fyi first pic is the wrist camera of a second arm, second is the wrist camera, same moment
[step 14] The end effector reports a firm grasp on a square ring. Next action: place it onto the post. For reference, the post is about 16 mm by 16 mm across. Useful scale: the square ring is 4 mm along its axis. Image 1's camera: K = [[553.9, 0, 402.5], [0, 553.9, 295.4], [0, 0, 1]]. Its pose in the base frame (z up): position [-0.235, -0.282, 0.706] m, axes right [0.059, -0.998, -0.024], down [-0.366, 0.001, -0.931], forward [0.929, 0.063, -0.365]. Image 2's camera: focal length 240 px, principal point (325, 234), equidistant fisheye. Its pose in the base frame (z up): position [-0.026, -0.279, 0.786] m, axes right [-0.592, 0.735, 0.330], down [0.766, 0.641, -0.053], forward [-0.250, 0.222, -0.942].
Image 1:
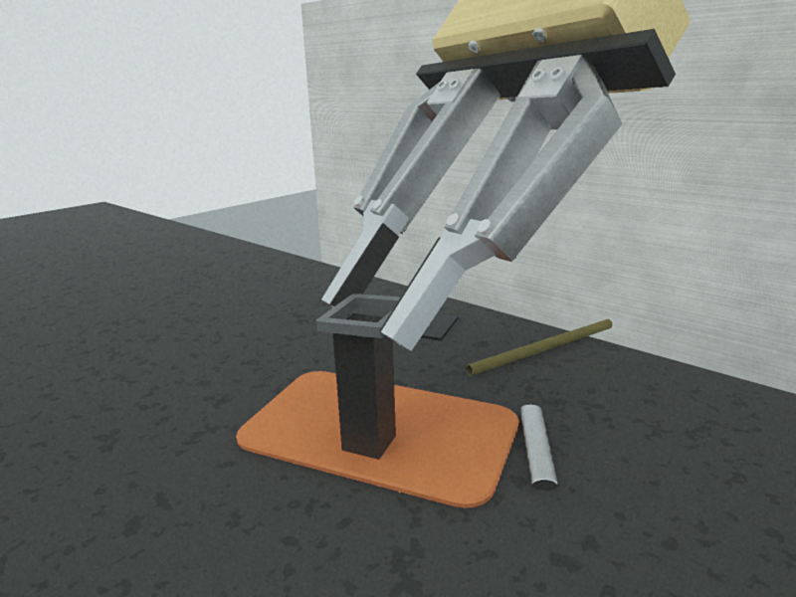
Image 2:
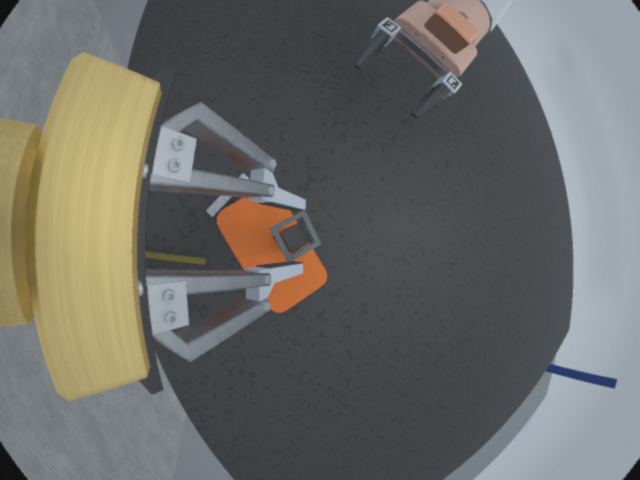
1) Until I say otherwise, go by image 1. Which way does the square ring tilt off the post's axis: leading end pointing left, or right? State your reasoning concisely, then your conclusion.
Leading end at (367, 319)
10 mm back along its center line: (363, 294)
If it were straight, that would be at (366, 294)
The difference has a component of 2.3 px left
At about 2.84 px/mm, that's 2.3 / 2.84 = 0.8 mm
Its tail end leans asin(0.8 / 10) = 5° that way, so its leading end points right
So: Right
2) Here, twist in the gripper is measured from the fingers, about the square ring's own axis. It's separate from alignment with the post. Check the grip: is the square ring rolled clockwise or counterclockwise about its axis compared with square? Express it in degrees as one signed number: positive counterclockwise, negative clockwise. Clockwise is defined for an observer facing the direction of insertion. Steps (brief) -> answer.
Across its leading end, its midline runs from (336, 316) to (400, 323)
Square in the fingers, that would run from (349, 310) to (387, 330)
So it's rolled about 30° counterclockwise
So: +30
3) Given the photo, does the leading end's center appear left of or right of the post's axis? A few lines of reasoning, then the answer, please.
Leading end at (367, 319), post at (362, 324)
Gap along the axis ≈ 1.5 mm
Pushed straight on, it lands at (367, 323)
Its miss has a component of 4.9 px right
Scale that way ≈ 2.78 px/mm
Offset = 4.9 / 2.78 = 1.8 mm
So: Right
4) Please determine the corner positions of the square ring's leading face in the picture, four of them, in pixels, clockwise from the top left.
(316, 331), (354, 303), (416, 308), (383, 339)
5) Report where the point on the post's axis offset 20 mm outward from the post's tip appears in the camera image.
(359, 271)
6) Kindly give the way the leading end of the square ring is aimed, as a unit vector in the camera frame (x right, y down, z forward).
[0.10, 0.93, 0.35]
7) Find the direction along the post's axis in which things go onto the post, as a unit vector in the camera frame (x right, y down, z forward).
[0.02, 0.93, 0.37]
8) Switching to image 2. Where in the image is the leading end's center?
(294, 236)
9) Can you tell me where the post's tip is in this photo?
(296, 237)
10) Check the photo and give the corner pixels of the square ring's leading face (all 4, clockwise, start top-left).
(269, 227), (302, 210), (319, 243), (287, 262)
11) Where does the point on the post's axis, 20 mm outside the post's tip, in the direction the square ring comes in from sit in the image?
(303, 236)
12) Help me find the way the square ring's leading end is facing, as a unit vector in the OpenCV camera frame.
[-0.39, 0.00, 0.92]
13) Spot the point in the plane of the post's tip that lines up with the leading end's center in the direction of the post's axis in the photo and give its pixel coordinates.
(294, 236)
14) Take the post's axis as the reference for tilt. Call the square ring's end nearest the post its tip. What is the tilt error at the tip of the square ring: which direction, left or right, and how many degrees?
Left, 3°
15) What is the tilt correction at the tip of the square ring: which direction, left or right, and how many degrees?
Right, 3°
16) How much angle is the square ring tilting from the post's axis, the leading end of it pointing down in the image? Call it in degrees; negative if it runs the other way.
-3
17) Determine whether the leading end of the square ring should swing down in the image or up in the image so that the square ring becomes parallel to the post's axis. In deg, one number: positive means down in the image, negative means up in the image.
+3
